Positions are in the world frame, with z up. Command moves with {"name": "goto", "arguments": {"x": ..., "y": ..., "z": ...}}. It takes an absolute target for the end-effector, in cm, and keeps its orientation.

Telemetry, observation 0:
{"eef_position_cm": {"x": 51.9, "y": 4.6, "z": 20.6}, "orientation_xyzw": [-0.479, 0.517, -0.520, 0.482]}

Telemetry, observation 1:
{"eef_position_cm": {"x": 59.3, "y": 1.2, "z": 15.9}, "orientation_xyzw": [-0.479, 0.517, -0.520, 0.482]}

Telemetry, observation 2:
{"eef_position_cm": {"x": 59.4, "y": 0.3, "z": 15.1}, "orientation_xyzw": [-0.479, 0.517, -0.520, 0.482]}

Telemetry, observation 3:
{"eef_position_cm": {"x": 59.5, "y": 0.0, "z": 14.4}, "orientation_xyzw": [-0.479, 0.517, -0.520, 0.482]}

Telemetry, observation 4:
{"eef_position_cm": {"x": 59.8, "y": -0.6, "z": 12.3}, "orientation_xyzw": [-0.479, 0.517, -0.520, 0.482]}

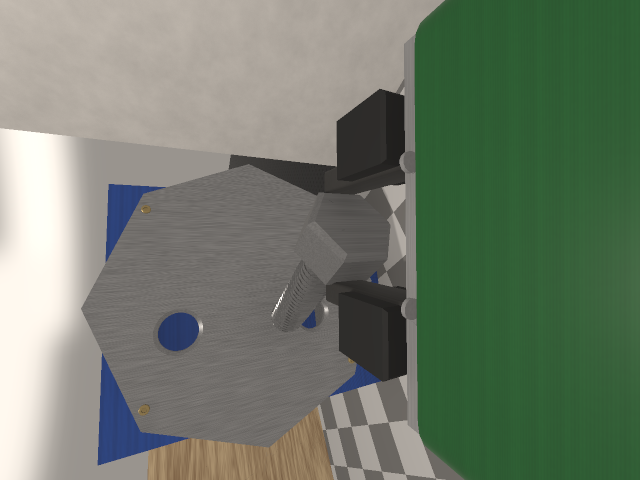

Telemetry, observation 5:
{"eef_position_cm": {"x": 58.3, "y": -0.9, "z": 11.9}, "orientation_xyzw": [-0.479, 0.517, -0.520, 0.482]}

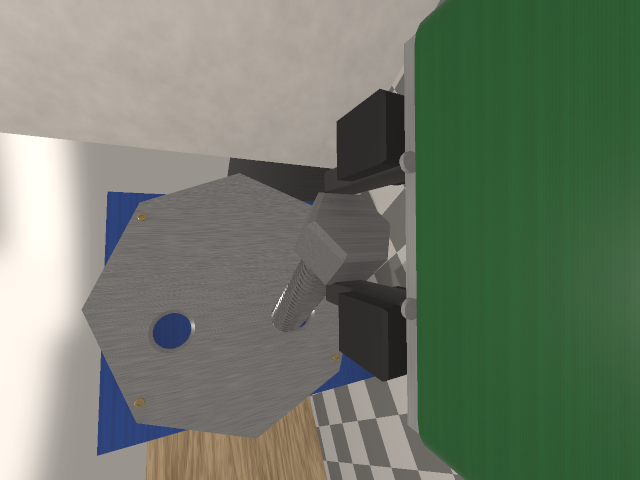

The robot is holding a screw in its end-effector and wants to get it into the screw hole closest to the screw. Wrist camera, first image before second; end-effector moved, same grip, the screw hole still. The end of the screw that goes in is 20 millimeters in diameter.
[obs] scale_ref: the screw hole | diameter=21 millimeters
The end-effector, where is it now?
{"x": 58.3, "y": -0.9, "z": 11.9}
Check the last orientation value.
[-0.479, 0.517, -0.520, 0.482]
